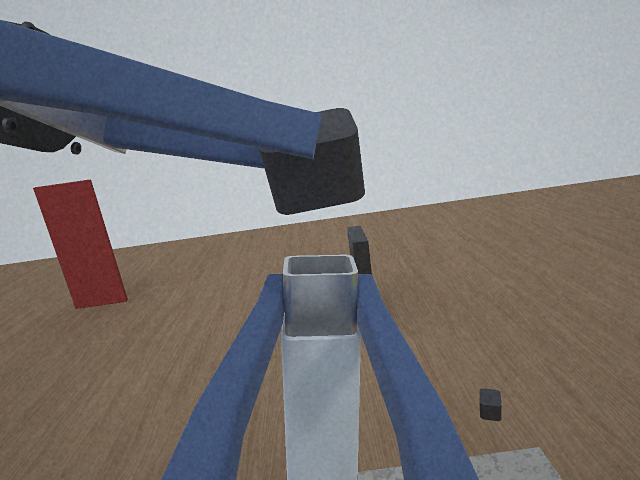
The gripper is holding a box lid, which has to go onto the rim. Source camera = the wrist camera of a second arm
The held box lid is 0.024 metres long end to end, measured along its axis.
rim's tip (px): x=319, y=264
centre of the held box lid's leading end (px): x=318, y=189
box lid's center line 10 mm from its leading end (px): x=313, y=165
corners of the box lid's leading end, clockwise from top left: x=275, y=181, x=354, y=164, x=368, y=199, x=276, y=218
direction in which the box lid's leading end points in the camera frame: [0.17, 0.77, 0.61]
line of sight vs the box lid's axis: 59°
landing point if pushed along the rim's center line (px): x=319, y=261
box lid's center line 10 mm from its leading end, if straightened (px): x=318, y=162

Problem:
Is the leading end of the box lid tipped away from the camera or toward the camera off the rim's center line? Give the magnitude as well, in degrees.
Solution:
away, 21°

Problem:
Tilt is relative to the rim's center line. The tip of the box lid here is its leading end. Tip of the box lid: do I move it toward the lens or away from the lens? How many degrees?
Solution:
Toward the lens, 21°

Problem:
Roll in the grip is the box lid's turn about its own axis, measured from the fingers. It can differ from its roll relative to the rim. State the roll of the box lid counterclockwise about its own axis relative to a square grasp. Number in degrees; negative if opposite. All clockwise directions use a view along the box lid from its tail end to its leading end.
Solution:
-1

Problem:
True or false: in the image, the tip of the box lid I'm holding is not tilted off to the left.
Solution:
True

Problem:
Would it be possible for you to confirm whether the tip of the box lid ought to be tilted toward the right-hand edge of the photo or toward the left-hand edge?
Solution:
It ought to be tilted toward the left-hand edge.

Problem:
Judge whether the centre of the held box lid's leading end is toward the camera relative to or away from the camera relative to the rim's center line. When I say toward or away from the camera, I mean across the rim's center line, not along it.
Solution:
away
